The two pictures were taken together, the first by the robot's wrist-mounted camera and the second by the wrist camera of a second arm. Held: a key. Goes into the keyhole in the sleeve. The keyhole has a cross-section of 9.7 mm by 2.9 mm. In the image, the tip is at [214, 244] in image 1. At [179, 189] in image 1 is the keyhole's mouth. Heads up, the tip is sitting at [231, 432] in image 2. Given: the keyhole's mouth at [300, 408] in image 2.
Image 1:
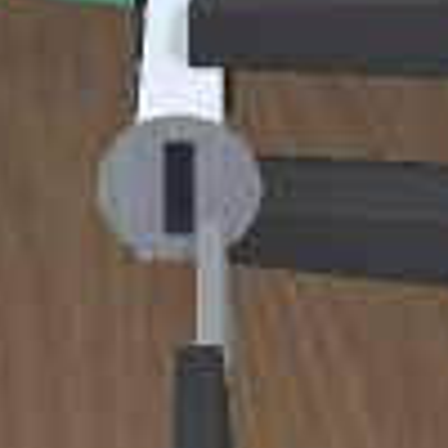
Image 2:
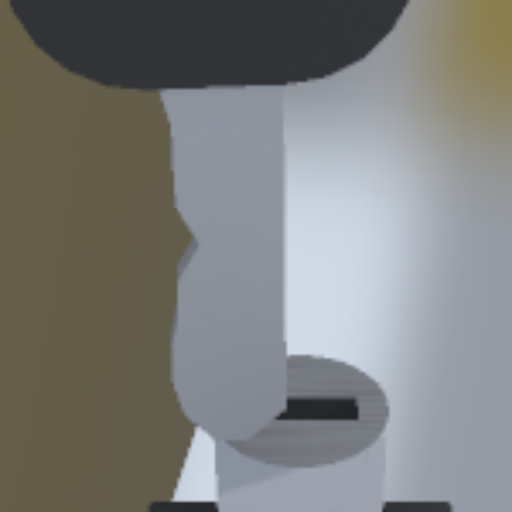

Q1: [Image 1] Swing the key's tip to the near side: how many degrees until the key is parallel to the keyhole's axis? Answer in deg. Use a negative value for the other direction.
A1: 0

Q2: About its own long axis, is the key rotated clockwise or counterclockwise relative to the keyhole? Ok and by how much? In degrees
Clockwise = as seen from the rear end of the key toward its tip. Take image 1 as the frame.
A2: 5° counterclockwise

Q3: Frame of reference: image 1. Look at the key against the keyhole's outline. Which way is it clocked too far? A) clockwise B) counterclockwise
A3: B

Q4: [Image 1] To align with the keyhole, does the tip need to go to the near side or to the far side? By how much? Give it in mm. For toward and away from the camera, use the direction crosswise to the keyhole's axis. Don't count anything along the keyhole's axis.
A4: 5.6 mm to the near side

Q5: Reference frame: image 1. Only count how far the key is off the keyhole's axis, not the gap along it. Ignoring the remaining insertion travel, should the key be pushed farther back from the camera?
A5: No.
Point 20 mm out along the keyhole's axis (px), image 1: [175, 305]
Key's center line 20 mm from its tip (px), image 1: [213, 364]
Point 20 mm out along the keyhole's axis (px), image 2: [300, 201]
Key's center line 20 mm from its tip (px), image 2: [222, 222]
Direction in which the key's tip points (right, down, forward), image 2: [0.00, 0.77, 0.64]
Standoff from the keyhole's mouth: 0.2 mm
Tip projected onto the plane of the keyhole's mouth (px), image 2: [231, 433]
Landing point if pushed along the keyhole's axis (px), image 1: [214, 243]
